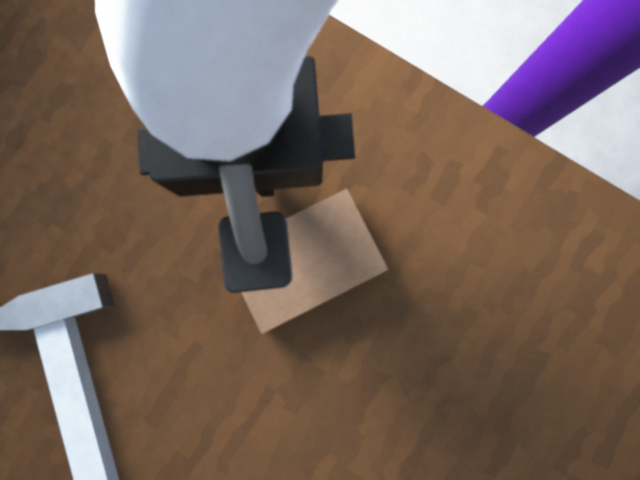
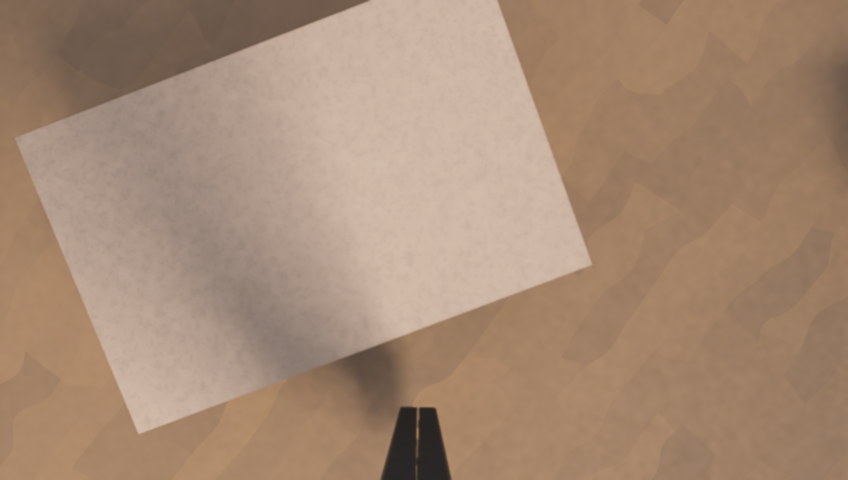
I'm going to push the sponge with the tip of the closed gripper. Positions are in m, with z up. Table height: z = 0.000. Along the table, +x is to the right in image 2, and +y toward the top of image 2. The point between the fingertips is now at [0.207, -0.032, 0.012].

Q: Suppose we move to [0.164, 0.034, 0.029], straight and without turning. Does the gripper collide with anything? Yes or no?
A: Yes

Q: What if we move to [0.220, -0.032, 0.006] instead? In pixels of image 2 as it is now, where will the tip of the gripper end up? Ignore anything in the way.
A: [465, 437]
